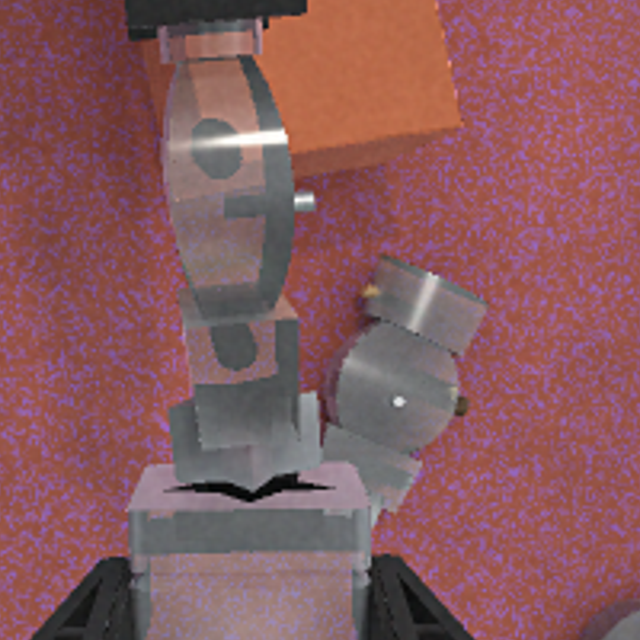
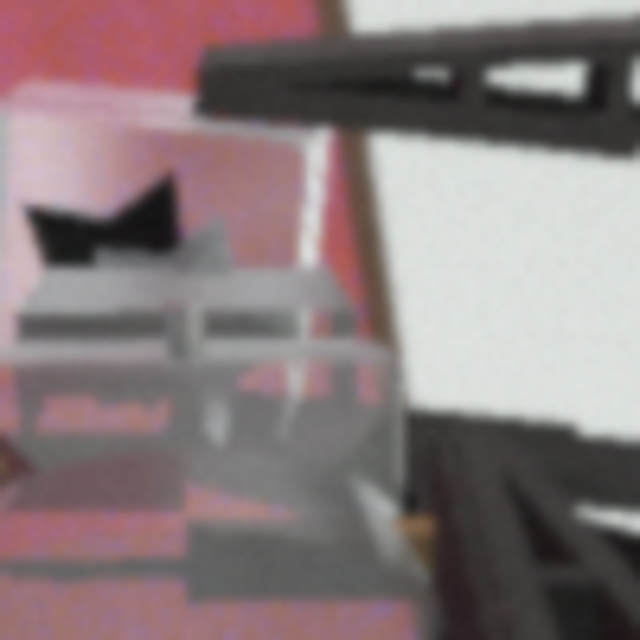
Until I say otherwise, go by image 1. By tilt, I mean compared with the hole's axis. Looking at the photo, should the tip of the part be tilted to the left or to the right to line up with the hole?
To the left.

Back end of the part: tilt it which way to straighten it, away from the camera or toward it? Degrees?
Away from the camera, 7.7°

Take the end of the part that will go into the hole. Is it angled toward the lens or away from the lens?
Away from the lens

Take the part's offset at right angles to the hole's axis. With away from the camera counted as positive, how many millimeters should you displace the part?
6.2 mm

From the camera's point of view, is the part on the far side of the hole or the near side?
The near side

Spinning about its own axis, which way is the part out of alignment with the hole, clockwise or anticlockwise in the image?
It's out anticlockwise.
